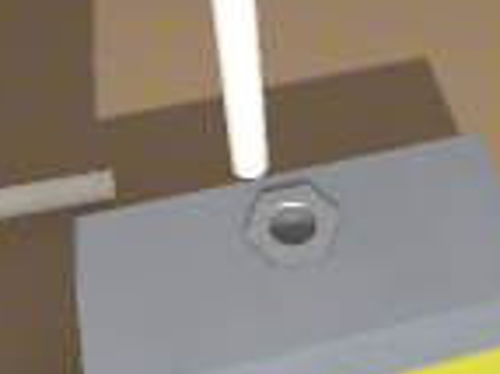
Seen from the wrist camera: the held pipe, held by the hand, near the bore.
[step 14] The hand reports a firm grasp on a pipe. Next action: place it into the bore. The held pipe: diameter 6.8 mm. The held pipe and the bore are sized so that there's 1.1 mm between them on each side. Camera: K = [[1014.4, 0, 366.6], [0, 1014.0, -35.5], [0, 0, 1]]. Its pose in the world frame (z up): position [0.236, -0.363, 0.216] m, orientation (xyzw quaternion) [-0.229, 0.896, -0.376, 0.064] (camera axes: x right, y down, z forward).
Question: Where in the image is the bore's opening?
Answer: [293, 223]
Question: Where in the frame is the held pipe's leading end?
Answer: [250, 163]
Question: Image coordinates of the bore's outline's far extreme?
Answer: [292, 203]
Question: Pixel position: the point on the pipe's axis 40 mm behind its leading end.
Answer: [236, 26]
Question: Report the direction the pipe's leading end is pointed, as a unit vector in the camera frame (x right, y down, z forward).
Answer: [-0.03, 0.69, 0.73]
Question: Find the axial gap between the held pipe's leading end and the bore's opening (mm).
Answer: 12 mm
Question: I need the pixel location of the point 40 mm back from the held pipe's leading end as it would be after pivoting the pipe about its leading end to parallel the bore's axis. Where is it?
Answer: [240, 9]
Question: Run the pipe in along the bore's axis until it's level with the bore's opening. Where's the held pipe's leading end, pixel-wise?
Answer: [252, 202]
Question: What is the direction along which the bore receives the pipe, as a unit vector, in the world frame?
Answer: [-0.05, 0.05, -1.00]
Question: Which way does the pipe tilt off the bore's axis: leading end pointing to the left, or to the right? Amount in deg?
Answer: Right, 1.1 deg
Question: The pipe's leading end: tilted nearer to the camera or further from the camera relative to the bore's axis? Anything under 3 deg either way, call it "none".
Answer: Further
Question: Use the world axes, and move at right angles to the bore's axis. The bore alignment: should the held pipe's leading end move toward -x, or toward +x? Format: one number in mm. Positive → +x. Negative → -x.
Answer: -9
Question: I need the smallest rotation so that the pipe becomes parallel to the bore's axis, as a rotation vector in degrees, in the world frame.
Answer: [5, 2, 0]
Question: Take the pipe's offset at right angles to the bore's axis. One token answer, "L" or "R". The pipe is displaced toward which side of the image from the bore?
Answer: L
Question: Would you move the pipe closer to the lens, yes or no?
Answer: Yes
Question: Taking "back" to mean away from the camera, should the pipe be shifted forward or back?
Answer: forward
